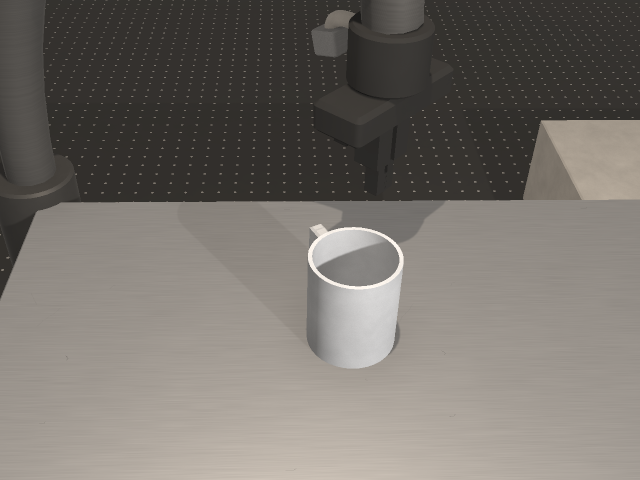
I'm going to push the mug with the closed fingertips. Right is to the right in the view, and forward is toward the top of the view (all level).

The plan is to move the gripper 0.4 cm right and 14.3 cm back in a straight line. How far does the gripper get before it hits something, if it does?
About 8.9 cm
